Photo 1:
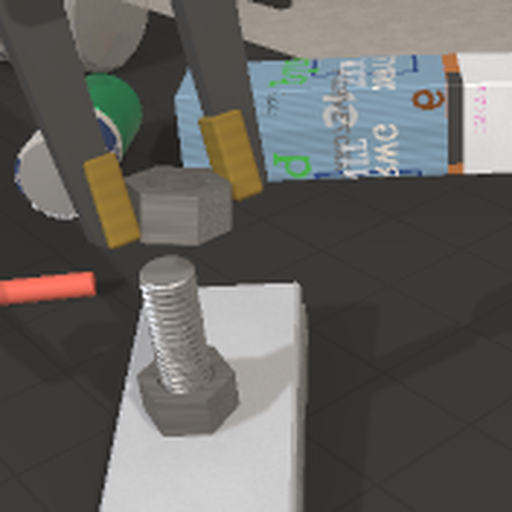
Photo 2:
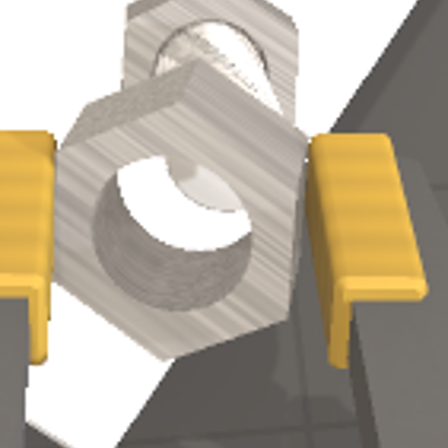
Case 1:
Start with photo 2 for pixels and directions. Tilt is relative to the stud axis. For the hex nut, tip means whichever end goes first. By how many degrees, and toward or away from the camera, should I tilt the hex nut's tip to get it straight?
5 degrees, away from the camera.
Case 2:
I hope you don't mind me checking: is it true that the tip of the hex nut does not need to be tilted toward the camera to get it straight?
Yes
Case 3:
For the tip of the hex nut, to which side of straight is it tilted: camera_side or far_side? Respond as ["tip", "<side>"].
["tip", "camera_side"]
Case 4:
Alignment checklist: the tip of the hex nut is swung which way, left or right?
right
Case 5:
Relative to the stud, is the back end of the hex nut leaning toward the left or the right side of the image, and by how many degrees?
Toward the left side, 14 degrees
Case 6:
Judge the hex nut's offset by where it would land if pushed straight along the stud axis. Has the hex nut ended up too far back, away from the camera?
No
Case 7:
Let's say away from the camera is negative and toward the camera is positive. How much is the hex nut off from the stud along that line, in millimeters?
+0.8 mm
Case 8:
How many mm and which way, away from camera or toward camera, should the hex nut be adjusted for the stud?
0.8 mm away from the camera.
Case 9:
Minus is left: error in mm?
-2.9 mm
